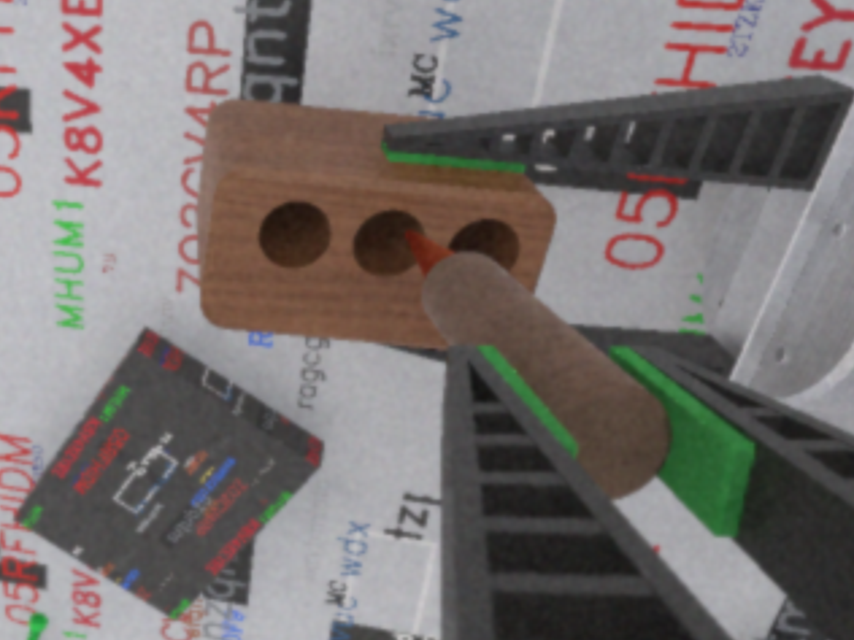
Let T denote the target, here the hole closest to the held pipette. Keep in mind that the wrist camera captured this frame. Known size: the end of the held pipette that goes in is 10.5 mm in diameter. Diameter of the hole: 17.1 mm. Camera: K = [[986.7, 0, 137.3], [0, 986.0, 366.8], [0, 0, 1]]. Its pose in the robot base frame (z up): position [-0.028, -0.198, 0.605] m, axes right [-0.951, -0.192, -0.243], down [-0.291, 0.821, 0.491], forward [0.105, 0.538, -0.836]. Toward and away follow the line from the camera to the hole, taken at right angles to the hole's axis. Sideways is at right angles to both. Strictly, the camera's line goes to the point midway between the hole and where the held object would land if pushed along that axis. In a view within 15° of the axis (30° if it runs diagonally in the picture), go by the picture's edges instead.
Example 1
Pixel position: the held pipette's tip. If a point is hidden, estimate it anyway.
[410, 234]
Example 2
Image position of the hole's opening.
[388, 244]
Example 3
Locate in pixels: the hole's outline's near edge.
[373, 214]
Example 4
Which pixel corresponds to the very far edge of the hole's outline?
[403, 272]
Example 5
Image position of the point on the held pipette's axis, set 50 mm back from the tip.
[458, 286]
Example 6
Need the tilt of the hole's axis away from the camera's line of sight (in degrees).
25.4°
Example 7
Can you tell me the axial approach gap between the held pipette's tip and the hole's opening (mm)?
0.6 mm
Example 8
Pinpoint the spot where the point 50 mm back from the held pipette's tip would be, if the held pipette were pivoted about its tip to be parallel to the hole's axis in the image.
[464, 334]
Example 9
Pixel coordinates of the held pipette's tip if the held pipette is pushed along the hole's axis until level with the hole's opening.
[409, 233]
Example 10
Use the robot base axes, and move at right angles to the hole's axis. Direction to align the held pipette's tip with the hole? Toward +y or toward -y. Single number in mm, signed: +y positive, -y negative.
3.5
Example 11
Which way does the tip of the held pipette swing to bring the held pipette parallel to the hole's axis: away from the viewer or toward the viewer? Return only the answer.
toward
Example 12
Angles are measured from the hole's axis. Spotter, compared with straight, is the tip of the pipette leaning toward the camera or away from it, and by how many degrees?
Away from the camera, 10.8°
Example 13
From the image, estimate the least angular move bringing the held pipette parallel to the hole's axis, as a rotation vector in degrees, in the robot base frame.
[-10, -5, -2]
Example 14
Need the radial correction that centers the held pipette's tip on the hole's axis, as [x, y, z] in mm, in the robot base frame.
[3.7, 3.5, 1.0]
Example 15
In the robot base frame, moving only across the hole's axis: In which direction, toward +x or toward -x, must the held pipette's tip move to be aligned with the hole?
+x
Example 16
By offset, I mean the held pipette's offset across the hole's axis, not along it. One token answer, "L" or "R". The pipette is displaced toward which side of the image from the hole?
R
